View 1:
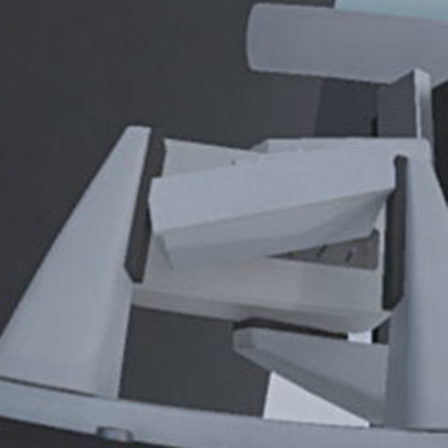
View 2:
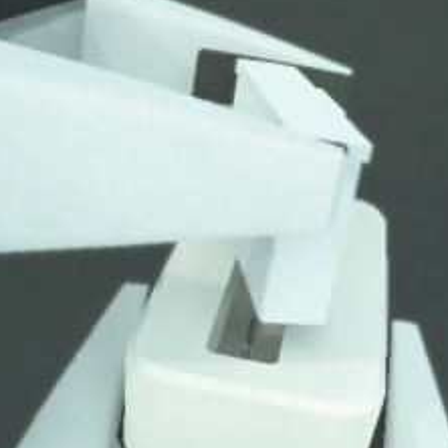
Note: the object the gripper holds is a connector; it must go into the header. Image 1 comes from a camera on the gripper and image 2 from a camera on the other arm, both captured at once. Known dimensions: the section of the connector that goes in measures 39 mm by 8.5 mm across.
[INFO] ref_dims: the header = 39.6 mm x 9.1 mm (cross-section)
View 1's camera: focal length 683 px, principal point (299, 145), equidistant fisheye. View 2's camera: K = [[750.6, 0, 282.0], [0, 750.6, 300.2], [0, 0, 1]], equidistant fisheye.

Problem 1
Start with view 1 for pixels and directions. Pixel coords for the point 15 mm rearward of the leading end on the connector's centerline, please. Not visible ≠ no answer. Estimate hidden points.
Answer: (271, 204)
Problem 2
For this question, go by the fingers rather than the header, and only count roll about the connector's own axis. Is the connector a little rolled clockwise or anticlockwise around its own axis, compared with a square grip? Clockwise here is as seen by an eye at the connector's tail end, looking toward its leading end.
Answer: anticlockwise
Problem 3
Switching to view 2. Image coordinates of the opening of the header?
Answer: (263, 276)
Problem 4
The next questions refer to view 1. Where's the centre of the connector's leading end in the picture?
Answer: (268, 234)
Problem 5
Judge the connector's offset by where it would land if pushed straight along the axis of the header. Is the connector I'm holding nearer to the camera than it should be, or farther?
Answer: It's nearer than it should be.
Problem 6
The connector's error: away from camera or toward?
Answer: Toward the camera.
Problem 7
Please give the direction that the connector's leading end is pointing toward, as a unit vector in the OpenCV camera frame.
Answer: [-0.07, 0.47, 0.88]
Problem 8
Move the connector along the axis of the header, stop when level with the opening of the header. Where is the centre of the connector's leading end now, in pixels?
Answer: (267, 238)
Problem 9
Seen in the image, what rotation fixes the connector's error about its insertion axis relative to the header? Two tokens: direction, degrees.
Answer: clockwise 18
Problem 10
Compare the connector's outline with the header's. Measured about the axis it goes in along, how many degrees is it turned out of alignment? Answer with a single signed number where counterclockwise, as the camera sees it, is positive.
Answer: +18 degrees
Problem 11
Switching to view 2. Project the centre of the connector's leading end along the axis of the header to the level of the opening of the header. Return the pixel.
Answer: (261, 265)
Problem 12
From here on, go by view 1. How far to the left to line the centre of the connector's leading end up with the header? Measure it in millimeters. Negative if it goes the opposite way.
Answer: -2.5
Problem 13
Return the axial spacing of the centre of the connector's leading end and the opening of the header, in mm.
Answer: 2.0
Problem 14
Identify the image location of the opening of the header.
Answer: (281, 237)
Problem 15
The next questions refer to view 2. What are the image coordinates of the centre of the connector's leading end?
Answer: (263, 254)
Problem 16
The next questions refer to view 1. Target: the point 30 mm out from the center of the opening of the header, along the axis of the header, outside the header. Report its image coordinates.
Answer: (307, 175)
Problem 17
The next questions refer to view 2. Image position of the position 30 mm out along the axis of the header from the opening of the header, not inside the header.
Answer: (297, 73)
